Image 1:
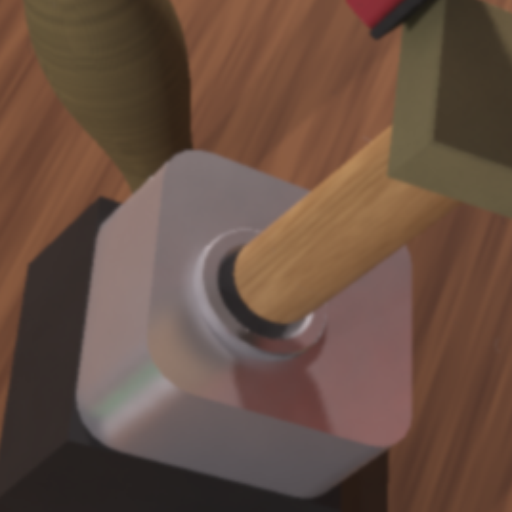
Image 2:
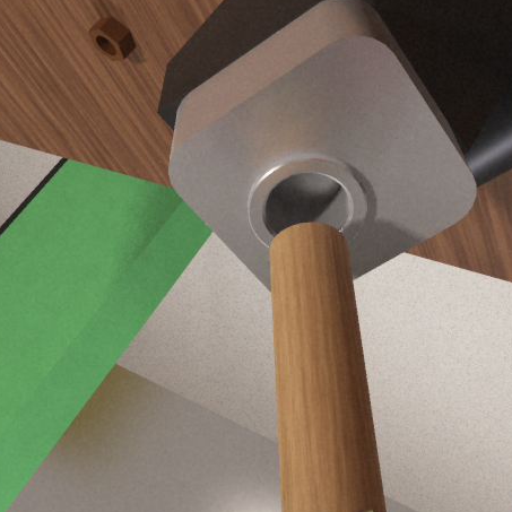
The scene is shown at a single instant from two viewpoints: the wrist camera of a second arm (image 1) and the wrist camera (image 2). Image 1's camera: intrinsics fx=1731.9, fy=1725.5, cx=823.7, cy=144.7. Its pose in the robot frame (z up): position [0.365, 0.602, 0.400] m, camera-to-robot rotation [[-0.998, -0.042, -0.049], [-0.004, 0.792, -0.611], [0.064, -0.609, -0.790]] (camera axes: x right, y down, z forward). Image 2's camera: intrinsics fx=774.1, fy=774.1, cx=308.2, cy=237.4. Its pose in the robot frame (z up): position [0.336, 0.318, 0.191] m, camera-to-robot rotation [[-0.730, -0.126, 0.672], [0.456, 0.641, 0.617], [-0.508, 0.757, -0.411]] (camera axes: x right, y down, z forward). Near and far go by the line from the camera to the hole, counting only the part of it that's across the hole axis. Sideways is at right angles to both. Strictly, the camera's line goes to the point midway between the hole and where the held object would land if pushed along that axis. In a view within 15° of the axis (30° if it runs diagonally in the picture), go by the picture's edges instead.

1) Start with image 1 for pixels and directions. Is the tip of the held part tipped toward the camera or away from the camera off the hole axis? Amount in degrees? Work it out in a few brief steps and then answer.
If it were straight, the held part would be seen about 44° from end-on
It's seen about 34° from end-on
Its back end leans 44 - 34 = 10° toward the camera, so its tip points away from the camera
Answer: Away, 10°
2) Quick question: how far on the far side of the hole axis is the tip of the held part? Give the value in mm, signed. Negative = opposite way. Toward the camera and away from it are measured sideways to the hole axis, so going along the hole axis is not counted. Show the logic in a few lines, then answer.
Image 1: tip at [279, 279], hole at [266, 291]
Image 2: tip at [308, 250], hole at [307, 211]
Let g be the gap along the axis, d the offset away from image 1's camera, and s the offset downward in image 1
s ≈ -0.1 mm
In image 1 it looks 3.1 mm out along the axis: 0.69 g + 0.72 d = 3.1
In image 2 it looks 8.6 mm out along the axis: 0.55 g - 0.82 d + 0.13 s = 8.6
Solving: g = 9.1 mm, d = -4.4 mm
Answer: -4.4
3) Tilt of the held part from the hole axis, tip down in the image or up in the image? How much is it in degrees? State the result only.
Up, 1°
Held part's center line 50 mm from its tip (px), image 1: [414, 173]
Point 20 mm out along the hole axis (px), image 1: [326, 241]
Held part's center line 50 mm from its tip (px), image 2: [328, 456]
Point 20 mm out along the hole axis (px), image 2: [314, 264]
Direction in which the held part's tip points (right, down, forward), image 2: [-0.07, -0.72, 0.70]
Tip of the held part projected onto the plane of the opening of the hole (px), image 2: [306, 227]
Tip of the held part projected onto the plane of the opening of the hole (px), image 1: [252, 301]
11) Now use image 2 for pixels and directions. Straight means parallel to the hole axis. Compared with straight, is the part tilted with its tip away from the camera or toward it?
It's tilted with its tip toward the camera.
